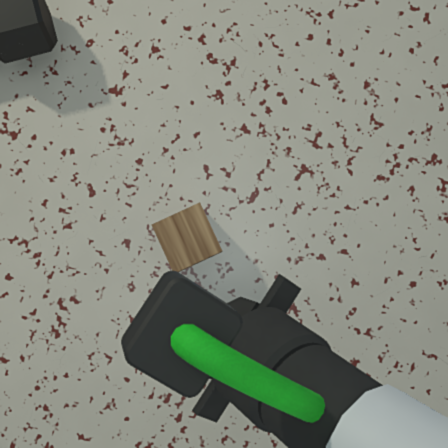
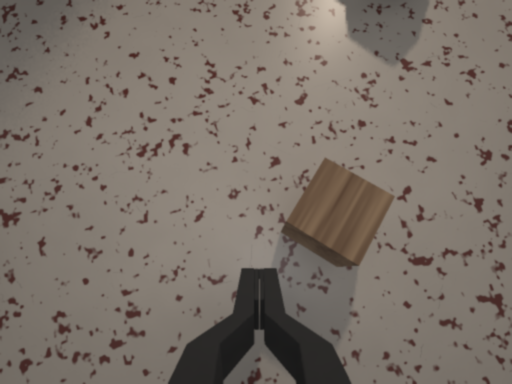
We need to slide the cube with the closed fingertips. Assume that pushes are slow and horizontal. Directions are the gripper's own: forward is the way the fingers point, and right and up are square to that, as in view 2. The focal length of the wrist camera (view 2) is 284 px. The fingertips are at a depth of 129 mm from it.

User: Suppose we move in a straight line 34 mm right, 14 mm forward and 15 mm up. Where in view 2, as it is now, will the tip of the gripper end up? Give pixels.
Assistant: [331, 238]

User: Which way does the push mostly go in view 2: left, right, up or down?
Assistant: right

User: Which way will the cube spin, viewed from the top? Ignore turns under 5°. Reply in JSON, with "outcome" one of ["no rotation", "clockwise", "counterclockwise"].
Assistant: {"outcome": "counterclockwise"}
